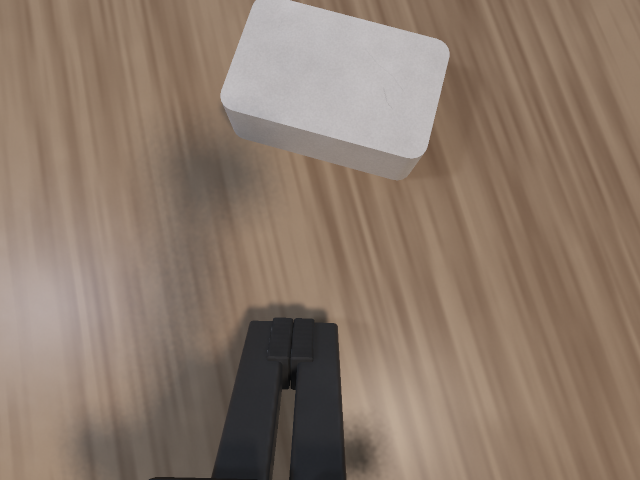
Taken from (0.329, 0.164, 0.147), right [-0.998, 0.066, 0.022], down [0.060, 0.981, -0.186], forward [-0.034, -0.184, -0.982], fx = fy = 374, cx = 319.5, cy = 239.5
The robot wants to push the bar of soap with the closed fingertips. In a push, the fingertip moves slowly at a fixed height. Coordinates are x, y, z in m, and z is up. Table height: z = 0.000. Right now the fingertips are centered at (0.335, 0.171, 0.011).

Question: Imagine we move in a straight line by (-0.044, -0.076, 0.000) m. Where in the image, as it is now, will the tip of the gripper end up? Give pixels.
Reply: (394, 127)

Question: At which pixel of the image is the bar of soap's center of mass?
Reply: (335, 91)

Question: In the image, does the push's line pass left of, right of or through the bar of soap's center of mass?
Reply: Right of it

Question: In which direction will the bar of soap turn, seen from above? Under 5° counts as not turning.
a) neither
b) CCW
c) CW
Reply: b

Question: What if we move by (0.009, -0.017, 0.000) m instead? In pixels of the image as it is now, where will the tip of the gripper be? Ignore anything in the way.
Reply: (266, 286)
